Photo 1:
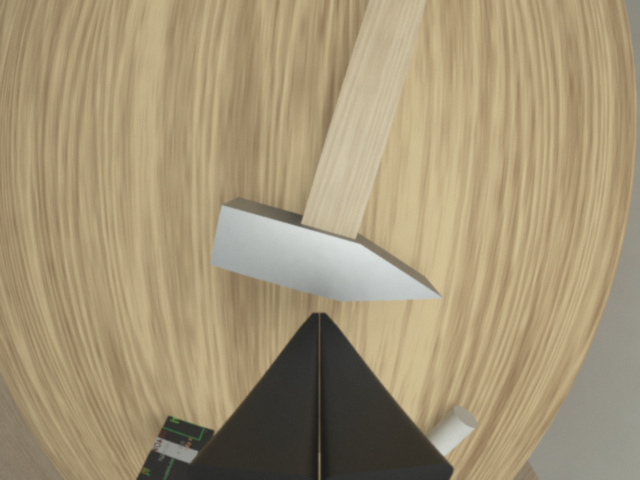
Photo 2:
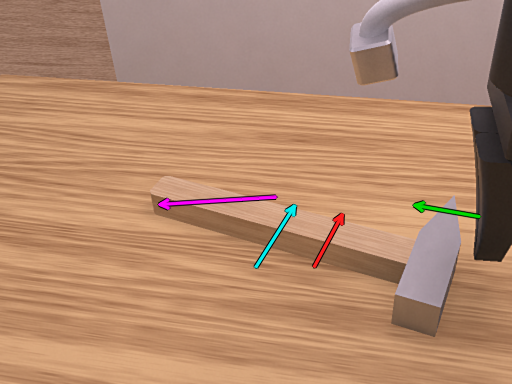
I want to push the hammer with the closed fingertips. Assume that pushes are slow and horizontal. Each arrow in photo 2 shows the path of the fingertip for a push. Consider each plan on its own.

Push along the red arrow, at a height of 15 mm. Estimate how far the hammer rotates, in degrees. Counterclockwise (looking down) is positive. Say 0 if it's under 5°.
-33

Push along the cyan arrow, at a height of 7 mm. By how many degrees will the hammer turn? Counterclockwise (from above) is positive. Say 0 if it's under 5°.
-26

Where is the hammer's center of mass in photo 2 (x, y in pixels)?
(412, 263)
